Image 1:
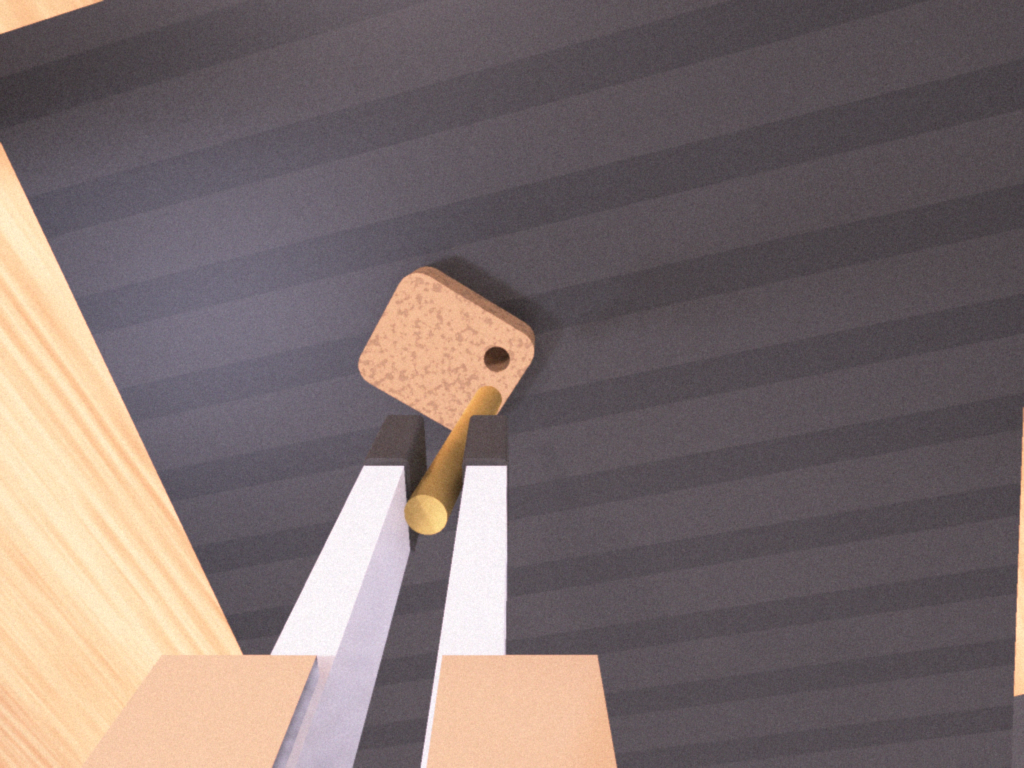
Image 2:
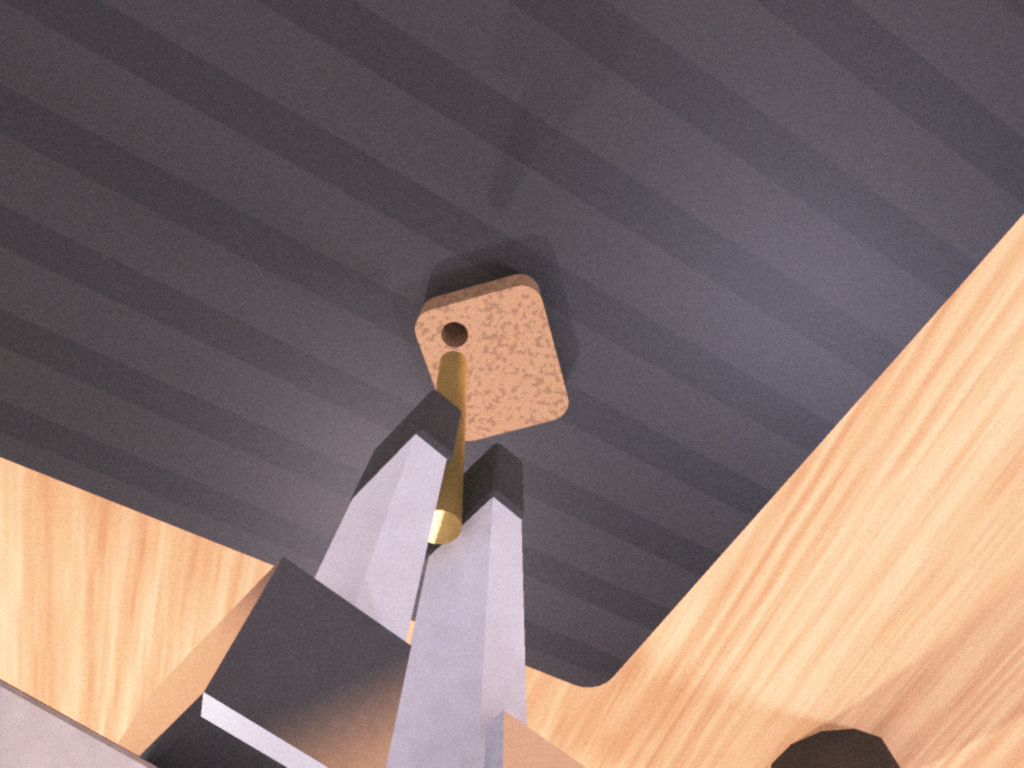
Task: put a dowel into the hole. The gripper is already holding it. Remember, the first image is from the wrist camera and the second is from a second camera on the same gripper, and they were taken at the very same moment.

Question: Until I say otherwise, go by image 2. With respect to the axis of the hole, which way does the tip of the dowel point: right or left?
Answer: left
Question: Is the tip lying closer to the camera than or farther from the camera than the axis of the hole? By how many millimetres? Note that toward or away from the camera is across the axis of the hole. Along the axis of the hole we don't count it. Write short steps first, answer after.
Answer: Image 2: tip at [453, 363], hole at [454, 334]
Image 1: tip at [488, 398], hole at [496, 359]
Let g be the gap along the axis, d the offset away from image 2's camera, and s the offset to the right in image 2
s ≈ 1.6 mm
In image 2 it looks 9.0 mm out along the axis: 0.33 g + 0.94 d - 0.01 s = 9.0
In image 1 it looks 13.1 mm out along the axis: 0.29 g - 0.66 d + 0.69 s = 13.1
Solving: g = 35.1 mm, d = -2.7 mm
=> 2.7 mm closer
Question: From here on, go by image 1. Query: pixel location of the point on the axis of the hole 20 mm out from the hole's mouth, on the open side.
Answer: [492, 375]
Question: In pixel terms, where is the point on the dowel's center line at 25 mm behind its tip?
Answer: [473, 426]
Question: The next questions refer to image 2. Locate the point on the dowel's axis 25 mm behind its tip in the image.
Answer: [450, 403]
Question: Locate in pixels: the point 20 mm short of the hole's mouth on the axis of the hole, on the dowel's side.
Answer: [450, 353]
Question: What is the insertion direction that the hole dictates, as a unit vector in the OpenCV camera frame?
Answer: [-0.02, -0.40, 0.91]
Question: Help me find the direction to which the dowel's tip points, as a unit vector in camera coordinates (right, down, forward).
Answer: [-0.05, -0.47, 0.88]
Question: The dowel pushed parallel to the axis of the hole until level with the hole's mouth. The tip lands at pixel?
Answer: [460, 328]
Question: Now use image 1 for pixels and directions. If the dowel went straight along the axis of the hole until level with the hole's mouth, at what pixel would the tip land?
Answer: [497, 367]
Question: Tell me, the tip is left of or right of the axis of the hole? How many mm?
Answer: 0.9 mm right
